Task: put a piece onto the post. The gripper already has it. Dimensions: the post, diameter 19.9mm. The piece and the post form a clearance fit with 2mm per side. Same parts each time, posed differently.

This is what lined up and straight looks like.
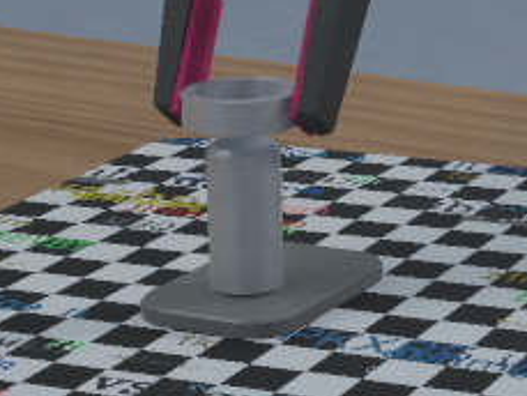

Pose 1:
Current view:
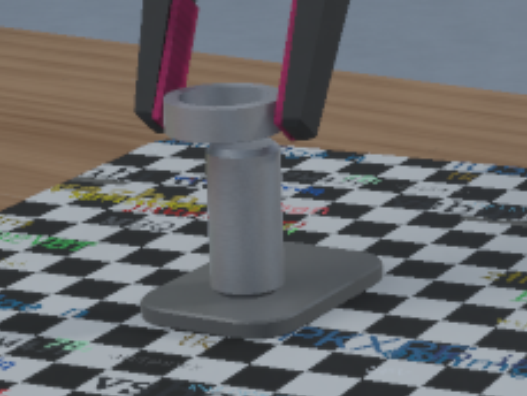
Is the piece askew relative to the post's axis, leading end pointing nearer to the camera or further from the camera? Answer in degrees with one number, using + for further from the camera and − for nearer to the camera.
0

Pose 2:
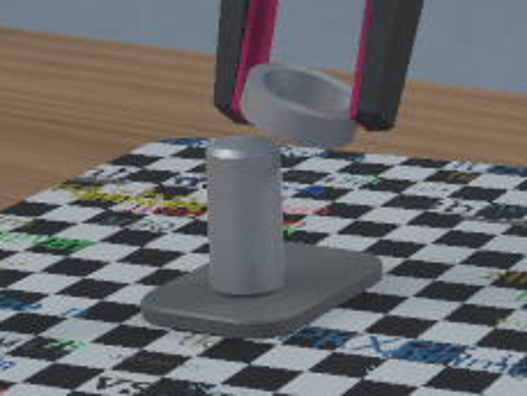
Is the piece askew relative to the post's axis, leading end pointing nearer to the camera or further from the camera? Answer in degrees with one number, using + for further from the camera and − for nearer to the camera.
10

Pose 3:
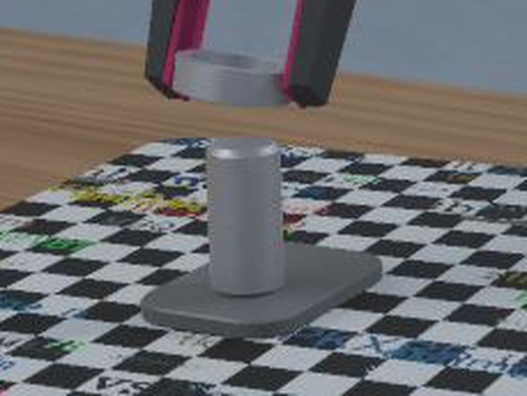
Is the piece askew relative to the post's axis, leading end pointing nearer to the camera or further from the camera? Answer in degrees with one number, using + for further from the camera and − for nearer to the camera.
-3

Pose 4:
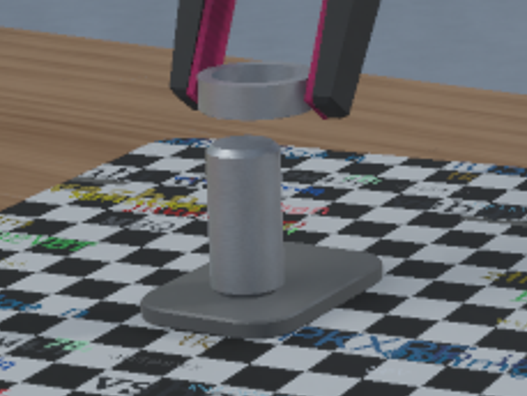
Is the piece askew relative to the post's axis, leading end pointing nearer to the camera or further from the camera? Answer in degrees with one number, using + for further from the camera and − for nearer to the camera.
0
